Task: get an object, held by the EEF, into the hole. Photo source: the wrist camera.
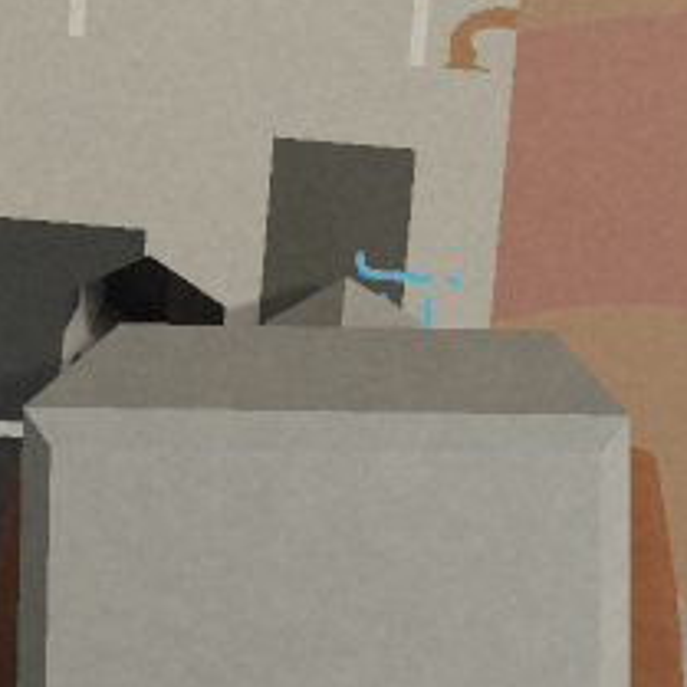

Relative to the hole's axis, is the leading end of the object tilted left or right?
right

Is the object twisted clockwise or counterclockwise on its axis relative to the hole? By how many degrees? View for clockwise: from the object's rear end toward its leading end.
counterclockwise, 4°

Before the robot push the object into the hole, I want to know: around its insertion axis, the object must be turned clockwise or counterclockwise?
Clockwise

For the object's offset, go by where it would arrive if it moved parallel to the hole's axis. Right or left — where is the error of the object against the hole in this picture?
Right

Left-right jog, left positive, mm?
14.6 mm

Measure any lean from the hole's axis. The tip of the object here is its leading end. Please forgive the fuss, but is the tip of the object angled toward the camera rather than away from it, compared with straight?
No

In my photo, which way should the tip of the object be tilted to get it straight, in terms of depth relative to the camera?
Toward the camera
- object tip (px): [345, 367]
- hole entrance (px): [142, 344]
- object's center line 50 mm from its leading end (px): [336, 498]
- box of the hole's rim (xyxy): [61, 259, 224, 428]
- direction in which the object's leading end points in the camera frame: [0.01, 0.06, 1.00]
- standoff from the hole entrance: 3.6 mm
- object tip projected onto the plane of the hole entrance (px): [345, 354]
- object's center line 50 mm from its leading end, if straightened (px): [335, 656]
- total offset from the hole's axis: 14.8 mm
